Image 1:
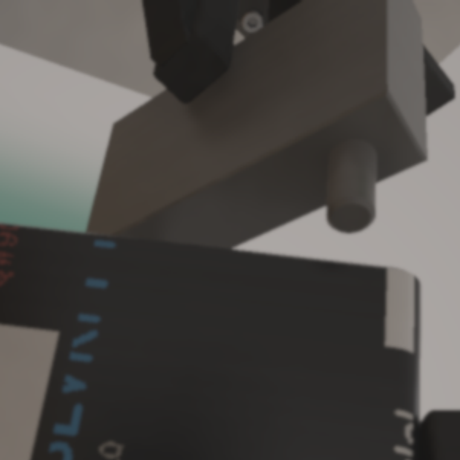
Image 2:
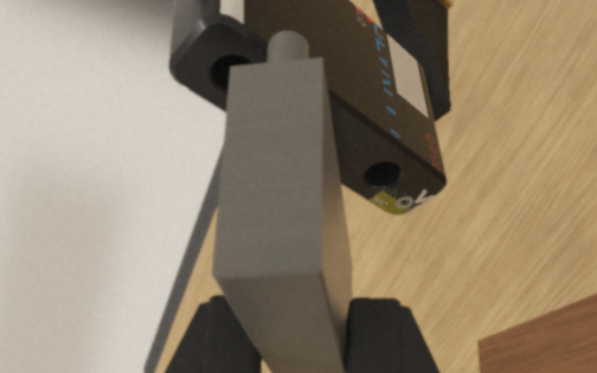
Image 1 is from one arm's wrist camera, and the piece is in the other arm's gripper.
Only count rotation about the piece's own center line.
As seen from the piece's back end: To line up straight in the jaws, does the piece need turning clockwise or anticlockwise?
clockwise
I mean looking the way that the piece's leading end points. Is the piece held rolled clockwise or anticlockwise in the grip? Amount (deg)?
anticlockwise, 9 degrees
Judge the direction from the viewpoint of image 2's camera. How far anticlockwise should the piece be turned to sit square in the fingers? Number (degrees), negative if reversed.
-9
